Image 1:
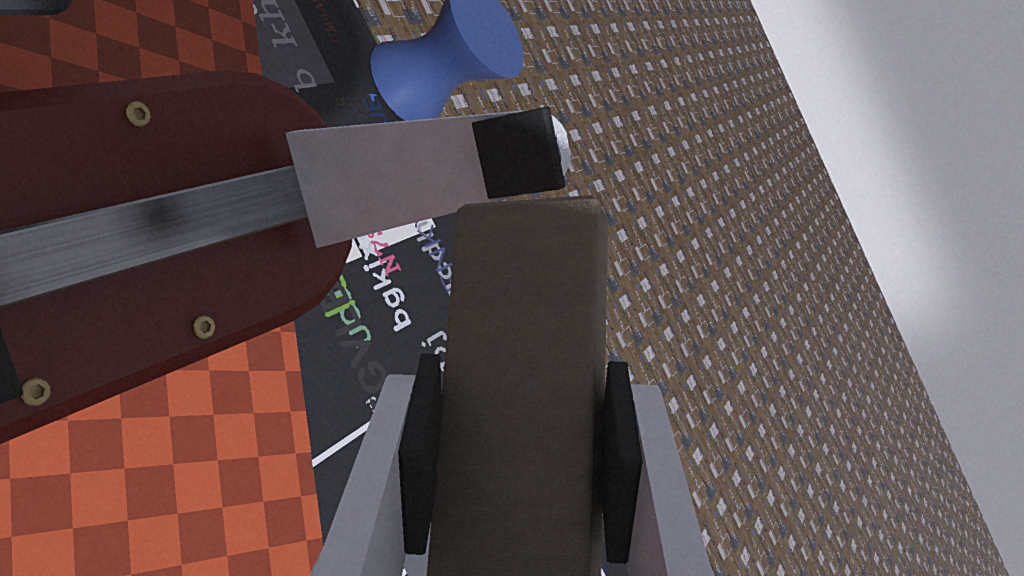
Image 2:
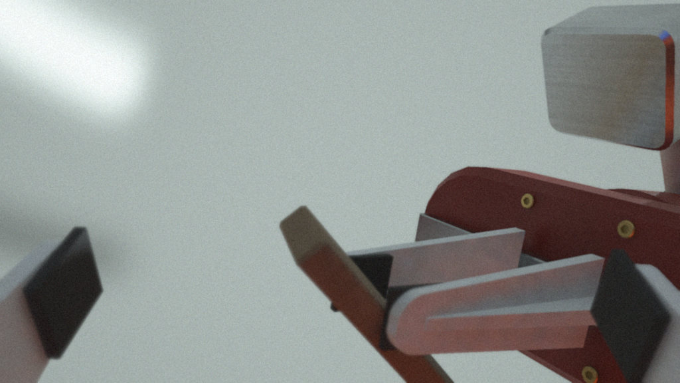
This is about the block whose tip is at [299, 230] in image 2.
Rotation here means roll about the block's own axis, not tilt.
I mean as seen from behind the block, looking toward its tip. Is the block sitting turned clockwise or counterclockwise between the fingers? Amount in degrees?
counterclockwise, 16 degrees

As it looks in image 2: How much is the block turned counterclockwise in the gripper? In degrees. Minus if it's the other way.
-16

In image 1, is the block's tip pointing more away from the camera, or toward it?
away
